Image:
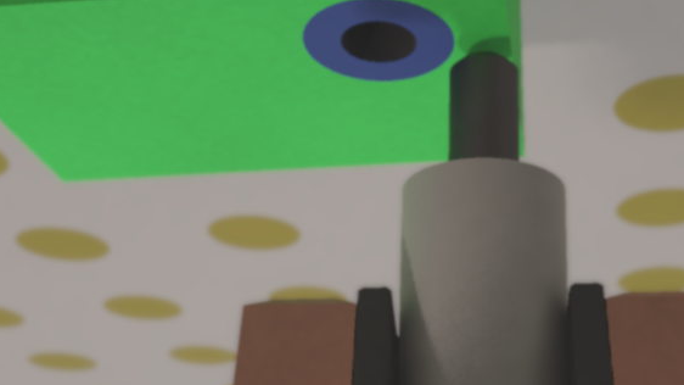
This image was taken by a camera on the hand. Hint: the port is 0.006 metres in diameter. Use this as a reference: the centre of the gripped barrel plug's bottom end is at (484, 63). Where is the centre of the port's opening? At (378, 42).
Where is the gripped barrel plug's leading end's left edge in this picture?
(459, 63)
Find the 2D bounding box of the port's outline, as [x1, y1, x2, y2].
[340, 20, 417, 62]
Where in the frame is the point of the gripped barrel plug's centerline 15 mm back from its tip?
(483, 242)
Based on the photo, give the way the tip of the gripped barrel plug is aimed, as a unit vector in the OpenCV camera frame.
[0.01, -0.96, 0.29]
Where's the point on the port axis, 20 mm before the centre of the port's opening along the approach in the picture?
(374, 282)
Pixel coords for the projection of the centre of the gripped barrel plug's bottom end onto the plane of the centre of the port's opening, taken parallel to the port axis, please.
(483, 48)
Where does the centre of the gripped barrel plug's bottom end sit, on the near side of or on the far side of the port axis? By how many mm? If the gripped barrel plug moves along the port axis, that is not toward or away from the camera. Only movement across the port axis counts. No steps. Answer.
Far side, 0.8 mm
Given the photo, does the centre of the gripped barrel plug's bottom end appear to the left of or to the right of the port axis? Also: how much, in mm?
Right, 8.3 mm
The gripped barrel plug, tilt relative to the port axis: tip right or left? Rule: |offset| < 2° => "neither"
neither
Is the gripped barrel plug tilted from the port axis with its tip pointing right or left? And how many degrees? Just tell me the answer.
Right, 1°
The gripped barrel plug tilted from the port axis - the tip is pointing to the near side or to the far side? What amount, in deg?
Near side, 1°
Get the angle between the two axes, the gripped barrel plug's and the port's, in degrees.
2°
